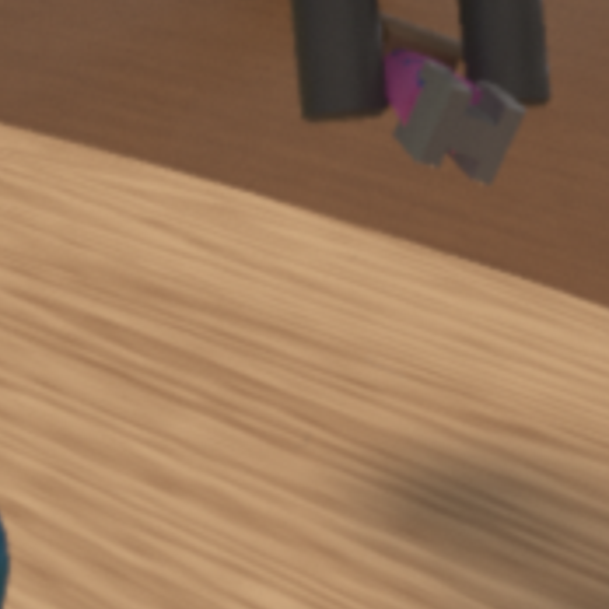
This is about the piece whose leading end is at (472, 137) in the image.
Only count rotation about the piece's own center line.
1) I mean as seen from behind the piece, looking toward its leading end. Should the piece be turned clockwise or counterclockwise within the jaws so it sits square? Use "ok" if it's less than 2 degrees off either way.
clockwise

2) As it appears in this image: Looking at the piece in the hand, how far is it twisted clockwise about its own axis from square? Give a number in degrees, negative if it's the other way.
23
